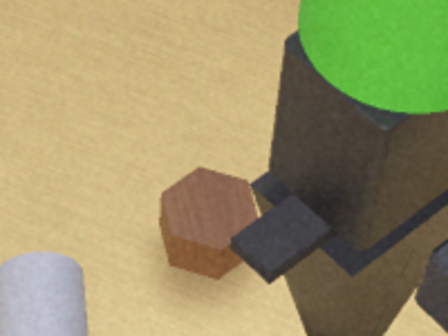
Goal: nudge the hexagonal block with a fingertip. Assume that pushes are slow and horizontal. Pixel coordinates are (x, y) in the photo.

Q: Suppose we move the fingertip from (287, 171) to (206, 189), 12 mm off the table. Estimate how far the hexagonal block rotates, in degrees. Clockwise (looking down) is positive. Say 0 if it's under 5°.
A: -31
